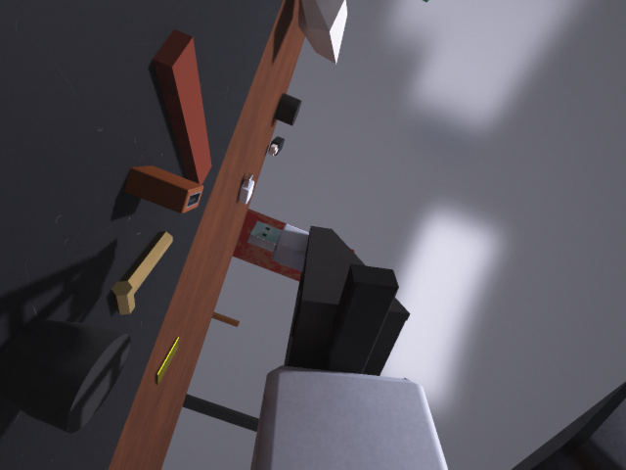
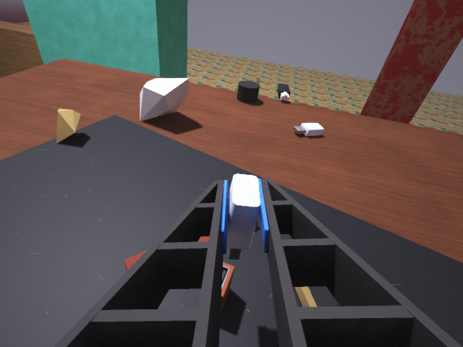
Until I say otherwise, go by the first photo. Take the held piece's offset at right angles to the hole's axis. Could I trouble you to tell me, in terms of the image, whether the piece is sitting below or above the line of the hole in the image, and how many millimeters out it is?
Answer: Below, 3.6 mm
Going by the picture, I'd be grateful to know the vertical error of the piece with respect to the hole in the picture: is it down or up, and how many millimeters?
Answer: Down, 3.6 mm
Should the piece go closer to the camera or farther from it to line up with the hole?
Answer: Closer
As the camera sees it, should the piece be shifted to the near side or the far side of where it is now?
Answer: the near side
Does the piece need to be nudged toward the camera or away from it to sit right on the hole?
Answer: Toward it
